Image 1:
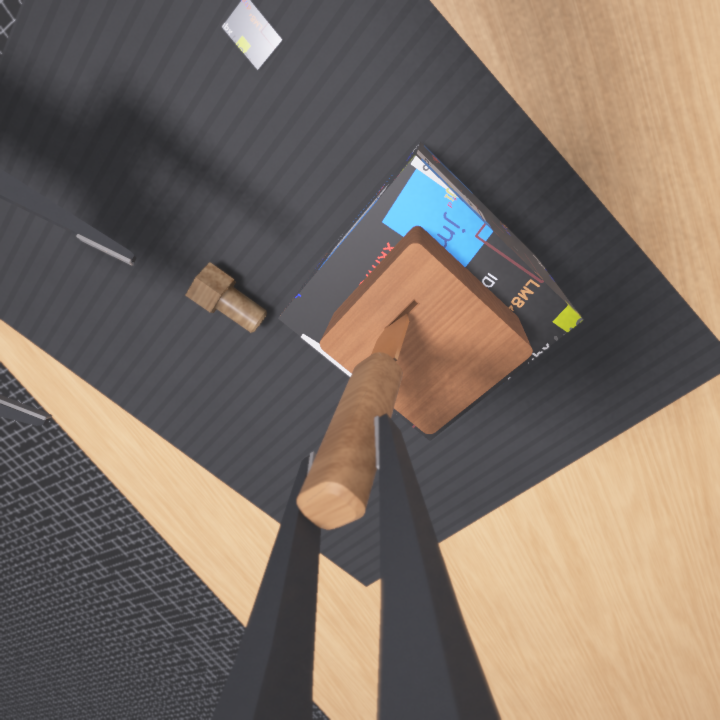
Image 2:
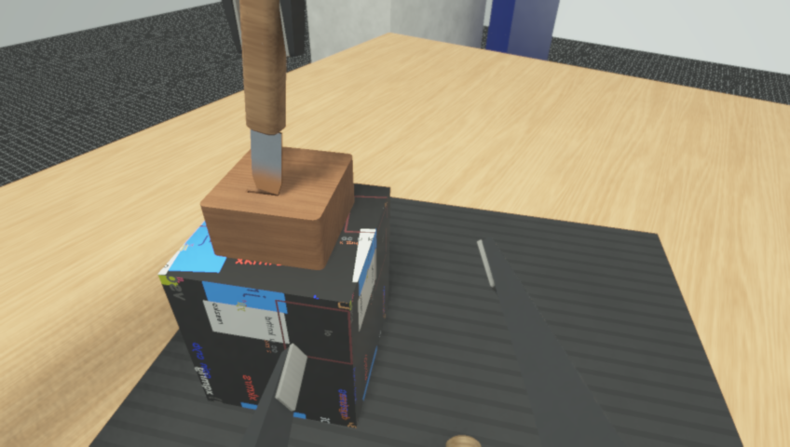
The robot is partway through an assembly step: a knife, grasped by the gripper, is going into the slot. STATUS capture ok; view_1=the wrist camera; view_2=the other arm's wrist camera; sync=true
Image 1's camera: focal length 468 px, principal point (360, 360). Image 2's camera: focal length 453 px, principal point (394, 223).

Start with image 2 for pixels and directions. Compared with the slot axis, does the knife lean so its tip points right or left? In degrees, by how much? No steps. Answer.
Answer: Left, 6.8°

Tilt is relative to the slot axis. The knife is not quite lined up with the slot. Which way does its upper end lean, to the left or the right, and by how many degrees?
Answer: To the right, 6.8°
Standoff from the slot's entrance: 1.6 mm
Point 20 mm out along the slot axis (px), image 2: (257, 160)
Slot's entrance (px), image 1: (401, 316)
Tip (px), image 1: (395, 322)
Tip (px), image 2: (267, 191)

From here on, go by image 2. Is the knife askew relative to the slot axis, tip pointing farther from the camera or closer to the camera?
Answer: Farther

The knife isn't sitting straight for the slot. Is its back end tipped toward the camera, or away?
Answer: Toward
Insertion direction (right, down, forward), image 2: [-0.02, 0.80, 0.60]
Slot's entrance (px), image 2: (262, 192)

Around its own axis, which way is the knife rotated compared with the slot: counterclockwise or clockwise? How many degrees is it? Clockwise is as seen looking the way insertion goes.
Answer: Clockwise, 7.0°

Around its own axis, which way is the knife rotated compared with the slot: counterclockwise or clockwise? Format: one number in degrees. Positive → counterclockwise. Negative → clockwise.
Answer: -7.0
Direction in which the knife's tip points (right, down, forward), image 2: [-0.16, 0.77, 0.62]
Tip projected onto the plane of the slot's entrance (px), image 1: (396, 320)
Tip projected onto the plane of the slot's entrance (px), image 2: (267, 193)

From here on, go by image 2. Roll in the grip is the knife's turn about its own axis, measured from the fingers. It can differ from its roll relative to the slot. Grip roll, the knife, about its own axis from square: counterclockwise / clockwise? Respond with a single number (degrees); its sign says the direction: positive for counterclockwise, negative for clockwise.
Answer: 8.3
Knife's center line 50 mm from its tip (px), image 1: (372, 387)
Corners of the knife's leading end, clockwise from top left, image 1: (384, 329), (406, 313), (407, 314), (385, 330)
